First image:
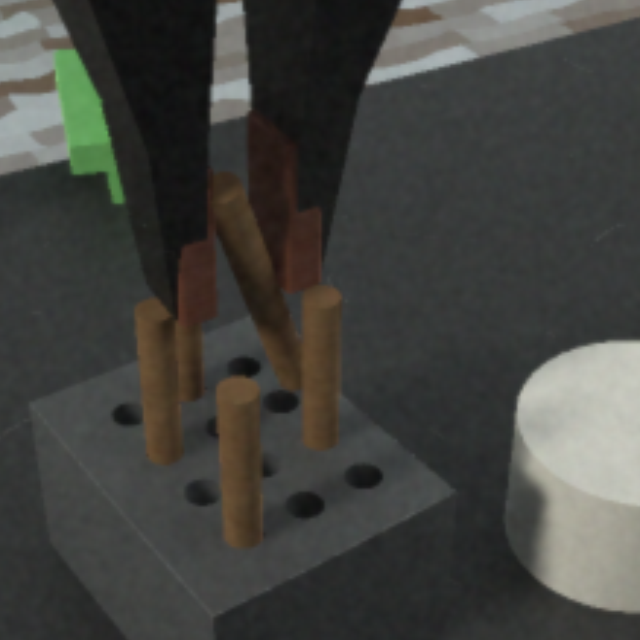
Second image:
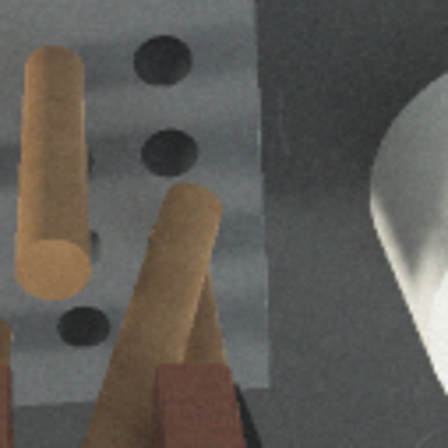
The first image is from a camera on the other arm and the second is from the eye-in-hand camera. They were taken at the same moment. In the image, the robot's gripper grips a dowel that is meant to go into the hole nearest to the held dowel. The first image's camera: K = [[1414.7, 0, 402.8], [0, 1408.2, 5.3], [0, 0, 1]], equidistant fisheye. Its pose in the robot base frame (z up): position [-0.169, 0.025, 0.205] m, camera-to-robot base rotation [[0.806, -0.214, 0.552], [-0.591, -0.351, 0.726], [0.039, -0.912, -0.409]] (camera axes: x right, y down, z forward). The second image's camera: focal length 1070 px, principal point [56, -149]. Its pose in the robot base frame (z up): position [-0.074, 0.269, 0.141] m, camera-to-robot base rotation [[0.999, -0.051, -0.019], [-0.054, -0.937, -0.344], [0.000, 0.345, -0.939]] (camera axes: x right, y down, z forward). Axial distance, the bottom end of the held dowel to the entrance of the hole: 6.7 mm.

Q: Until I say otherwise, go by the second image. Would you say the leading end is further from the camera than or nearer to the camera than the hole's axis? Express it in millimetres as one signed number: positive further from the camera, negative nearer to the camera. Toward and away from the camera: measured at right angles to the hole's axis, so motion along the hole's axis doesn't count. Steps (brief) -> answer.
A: The second image: leading end at [193, 204], hole at [169, 153]
The first image: leading end at [295, 375], hole at [280, 401]
Let g be the gap along the axis, d the offset away from the second image's camera, and s the offset to the right in the second image
s ≈ 1.6 mm
In the second image it looks 5.7 mm out along the axis: 0.59 g + 0.81 d - 0.01 s = 5.7
In the first image it looks 4.7 mm out along the axis: 0.76 g - 0.5 d + 0.41 s = 4.7
Solving: g = 6.7 mm, d = 2.2 mm
=> 2.2

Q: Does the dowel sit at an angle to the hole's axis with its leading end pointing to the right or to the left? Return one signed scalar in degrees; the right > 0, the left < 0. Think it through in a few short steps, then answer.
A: Leading end at [193, 204]
20 mm back along its center line: [146, 360]
If it were straight, that would be at [219, 346]
The difference has a component of 75.0 px to the left
At about 10.71 px/mm, that's 75.0 / 10.71 = 7.0 mm
Its tail end leans asin(7.0 / 20) = 20° that way, so its leading end points to the right
=> 20

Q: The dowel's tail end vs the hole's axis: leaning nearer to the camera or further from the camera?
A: further

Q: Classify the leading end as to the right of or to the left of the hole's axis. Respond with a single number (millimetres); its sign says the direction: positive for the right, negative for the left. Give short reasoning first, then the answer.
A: Leading end at [193, 204], hole at [169, 153]
Gap along the axis ≈ 6.7 mm
Pushed straight in, it lands at [186, 166]
Its miss has a component of 14.2 px to the right
Scale that way ≈ 8.68 px/mm
Offset = 14.2 / 8.68 = 1.6 mm
=> 1.6
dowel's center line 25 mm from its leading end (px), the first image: [262, 294]
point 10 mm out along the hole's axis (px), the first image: [280, 359]
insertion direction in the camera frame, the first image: [-0.04, 0.91, 0.41]
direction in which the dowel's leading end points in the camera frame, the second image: [0.33, -0.46, 0.82]
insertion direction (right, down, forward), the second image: [0.00, -0.34, 0.94]
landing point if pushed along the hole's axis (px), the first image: [295, 404]
